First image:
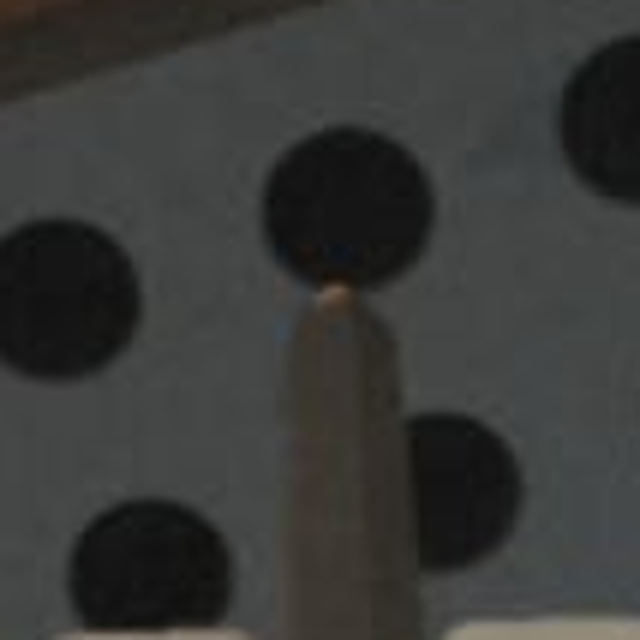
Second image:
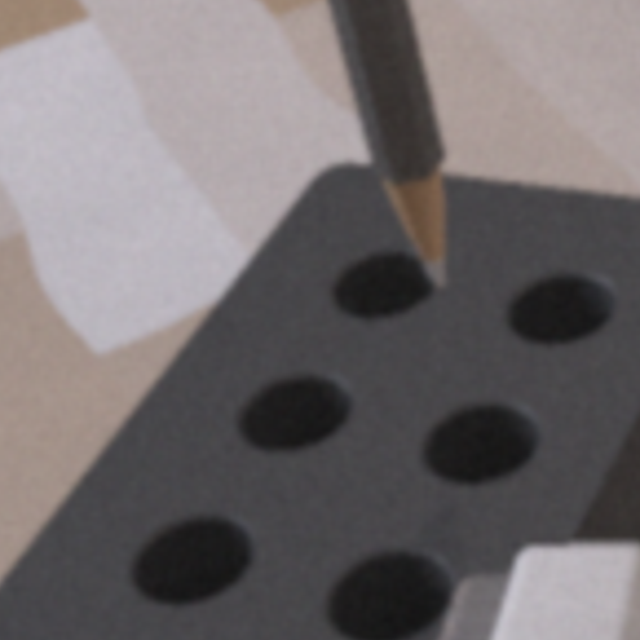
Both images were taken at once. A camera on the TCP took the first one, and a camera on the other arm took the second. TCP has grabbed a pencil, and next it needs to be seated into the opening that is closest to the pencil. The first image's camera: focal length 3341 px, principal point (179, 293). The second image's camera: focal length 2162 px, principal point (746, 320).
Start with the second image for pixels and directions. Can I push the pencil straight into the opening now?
Yes. It's lined up and straight, so push it straight in.
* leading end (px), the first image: (338, 290)
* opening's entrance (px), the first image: (346, 210)
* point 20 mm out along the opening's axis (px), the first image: (350, 270)
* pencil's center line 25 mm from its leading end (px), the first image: (341, 383)
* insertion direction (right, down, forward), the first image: [0.04, -0.23, 0.97]
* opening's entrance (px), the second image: (481, 441)
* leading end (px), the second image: (440, 285)
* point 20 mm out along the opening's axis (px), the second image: (445, 300)
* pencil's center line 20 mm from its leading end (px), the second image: (400, 125)
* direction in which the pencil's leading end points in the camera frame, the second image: [0.11, 0.76, 0.64]
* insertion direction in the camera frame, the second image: [0.11, 0.76, 0.64]
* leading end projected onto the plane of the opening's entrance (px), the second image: (478, 432)
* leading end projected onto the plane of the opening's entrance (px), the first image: (335, 226)
